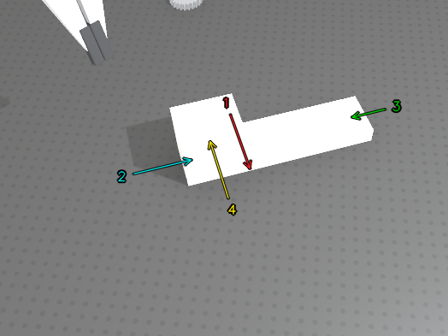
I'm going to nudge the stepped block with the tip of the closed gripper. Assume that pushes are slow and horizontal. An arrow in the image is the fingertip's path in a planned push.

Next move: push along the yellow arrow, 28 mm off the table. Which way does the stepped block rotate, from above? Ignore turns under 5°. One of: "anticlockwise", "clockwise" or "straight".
clockwise
